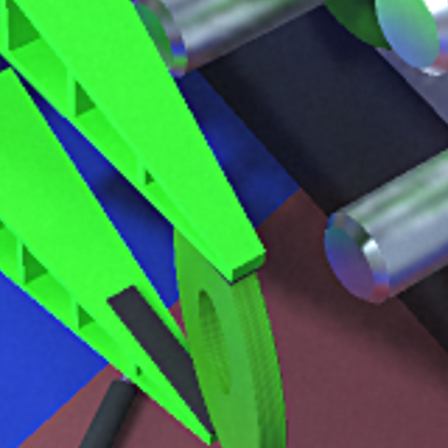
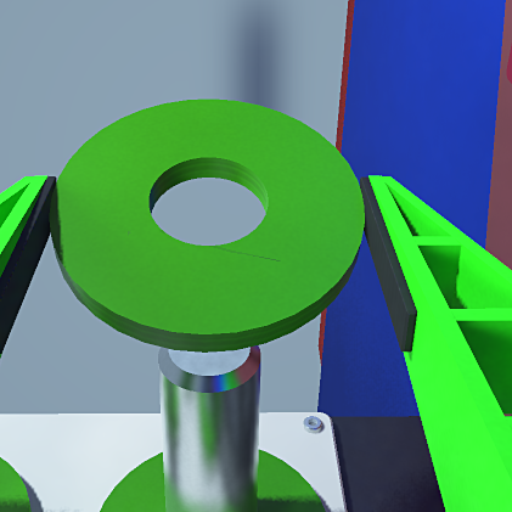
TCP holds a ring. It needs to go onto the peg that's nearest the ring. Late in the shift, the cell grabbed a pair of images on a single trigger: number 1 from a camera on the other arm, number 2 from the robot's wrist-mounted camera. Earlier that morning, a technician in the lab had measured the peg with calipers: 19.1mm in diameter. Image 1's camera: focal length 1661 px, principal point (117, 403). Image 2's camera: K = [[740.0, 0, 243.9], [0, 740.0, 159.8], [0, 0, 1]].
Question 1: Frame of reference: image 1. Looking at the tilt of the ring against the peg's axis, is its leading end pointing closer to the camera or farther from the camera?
closer

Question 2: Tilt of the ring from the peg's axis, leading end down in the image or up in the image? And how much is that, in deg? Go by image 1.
down, 16°
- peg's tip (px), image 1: (348, 263)
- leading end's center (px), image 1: (241, 336)
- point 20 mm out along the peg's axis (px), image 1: (262, 312)
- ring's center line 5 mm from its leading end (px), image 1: (214, 342)
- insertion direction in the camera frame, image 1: [0.83, -0.48, 0.28]
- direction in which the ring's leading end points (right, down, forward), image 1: [0.96, -0.23, 0.13]
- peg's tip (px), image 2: (209, 347)
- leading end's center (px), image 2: (208, 219)
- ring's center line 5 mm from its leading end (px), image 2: (208, 199)
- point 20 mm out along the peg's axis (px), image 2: (208, 255)
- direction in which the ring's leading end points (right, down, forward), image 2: [-0.03, 0.71, 0.70]
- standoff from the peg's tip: 26 mm
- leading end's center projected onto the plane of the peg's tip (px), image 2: (210, 340)
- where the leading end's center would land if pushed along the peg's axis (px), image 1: (355, 270)

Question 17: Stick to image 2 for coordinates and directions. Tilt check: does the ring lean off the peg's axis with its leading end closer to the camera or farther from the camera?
farther

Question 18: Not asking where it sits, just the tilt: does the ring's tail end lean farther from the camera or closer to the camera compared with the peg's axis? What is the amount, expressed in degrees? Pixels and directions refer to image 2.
closer, 18°
